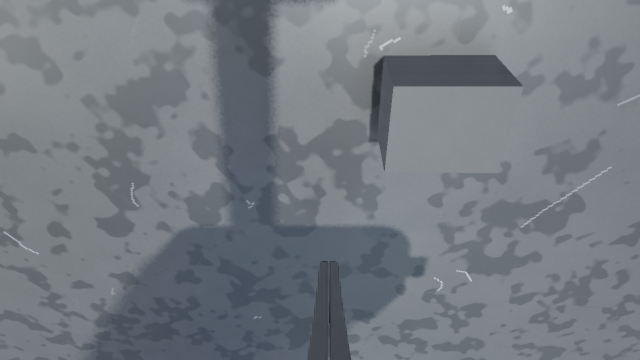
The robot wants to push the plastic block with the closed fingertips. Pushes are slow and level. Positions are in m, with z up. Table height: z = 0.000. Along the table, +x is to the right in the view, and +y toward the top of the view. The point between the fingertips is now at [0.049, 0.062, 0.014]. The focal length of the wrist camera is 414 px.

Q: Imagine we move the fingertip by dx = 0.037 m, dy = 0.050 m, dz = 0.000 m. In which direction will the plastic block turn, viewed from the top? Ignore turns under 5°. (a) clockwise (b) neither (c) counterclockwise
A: c
